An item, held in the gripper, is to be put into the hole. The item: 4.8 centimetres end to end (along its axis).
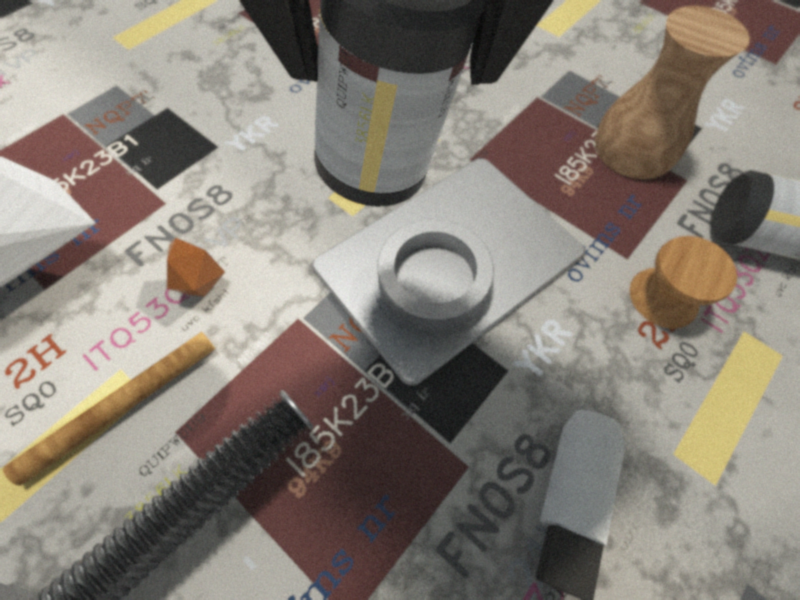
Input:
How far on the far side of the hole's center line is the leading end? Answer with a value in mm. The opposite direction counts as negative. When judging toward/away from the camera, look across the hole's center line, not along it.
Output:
-5
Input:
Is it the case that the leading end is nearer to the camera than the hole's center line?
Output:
Yes
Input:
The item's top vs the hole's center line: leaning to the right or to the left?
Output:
Right
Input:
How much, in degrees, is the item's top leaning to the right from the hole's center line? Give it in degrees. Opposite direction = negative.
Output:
11
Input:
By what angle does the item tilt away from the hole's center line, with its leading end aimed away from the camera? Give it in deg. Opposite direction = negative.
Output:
-1
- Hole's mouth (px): (435, 265)
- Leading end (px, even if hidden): (370, 167)
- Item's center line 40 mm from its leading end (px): (399, 13)
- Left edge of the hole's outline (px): (394, 263)
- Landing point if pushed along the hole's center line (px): (377, 274)
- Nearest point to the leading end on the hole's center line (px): (451, 156)
